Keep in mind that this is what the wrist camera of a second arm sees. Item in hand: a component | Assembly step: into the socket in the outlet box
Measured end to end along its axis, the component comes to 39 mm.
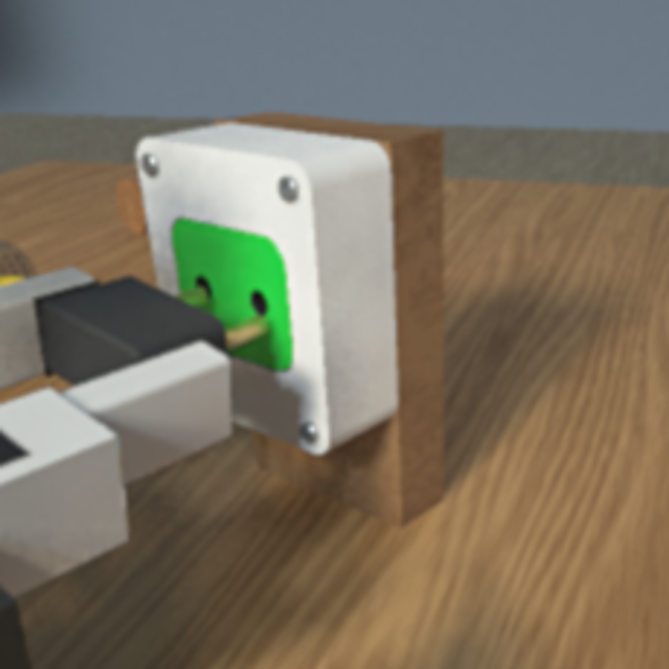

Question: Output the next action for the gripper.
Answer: Tilt the component's back end 2° to the far side, pivoting on its tip. Roll it 9° counterclockwise, as seen from its back end. Move the component 3.1 mm toward the top of the picture and 1.8 mm to the far side. Then slide it straight in.

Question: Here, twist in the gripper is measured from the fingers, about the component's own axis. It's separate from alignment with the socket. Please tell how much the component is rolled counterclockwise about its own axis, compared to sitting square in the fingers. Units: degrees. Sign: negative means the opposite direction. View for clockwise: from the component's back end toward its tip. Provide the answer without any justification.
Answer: 0

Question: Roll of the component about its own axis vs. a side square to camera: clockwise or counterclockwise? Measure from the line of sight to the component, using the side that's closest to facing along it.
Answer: clockwise

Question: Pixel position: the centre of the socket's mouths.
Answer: (230, 295)

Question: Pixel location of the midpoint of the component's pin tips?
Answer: (232, 309)

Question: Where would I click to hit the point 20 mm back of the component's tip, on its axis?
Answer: (163, 335)

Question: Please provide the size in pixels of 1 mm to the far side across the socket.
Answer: 2.7

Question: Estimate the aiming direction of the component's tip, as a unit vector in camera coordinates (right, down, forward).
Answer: [0.60, -0.42, 0.68]

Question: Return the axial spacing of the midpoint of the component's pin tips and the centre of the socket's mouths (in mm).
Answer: 2.3

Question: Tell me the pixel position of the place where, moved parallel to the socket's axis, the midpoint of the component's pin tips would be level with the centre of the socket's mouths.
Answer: (240, 307)

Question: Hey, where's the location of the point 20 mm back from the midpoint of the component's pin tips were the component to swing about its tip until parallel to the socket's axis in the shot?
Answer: (160, 335)

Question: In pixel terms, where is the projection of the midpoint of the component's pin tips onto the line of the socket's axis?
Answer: (222, 297)

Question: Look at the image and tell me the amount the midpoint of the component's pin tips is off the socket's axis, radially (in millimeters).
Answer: 3.6
